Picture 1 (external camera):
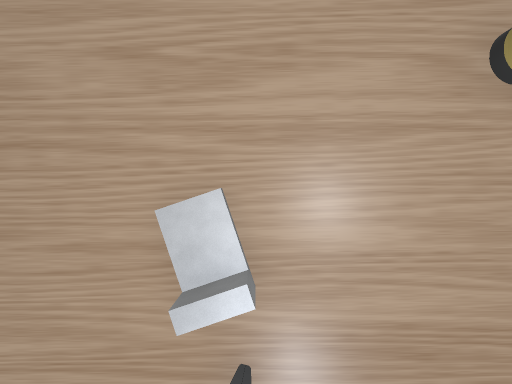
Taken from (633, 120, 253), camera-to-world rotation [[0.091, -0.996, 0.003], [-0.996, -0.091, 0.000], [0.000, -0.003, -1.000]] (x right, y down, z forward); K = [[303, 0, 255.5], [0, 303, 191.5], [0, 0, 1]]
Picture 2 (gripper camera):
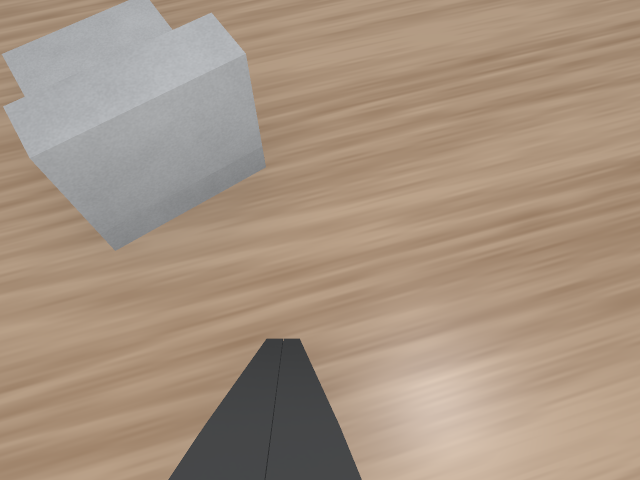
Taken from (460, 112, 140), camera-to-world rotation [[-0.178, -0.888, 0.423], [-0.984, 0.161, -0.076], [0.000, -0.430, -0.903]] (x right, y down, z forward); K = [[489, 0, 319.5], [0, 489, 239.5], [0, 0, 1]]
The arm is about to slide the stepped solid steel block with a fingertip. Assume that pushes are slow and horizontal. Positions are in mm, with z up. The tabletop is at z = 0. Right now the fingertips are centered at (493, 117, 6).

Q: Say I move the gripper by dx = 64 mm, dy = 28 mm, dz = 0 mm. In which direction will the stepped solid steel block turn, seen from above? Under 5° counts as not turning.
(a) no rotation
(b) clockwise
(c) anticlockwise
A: a

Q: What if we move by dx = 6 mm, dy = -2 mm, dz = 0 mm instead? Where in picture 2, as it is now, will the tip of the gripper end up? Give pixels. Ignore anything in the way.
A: (288, 322)

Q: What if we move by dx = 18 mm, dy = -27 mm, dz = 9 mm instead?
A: (366, 258)

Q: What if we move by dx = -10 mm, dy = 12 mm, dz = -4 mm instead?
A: (246, 393)

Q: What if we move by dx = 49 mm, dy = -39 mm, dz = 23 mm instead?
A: (390, 132)
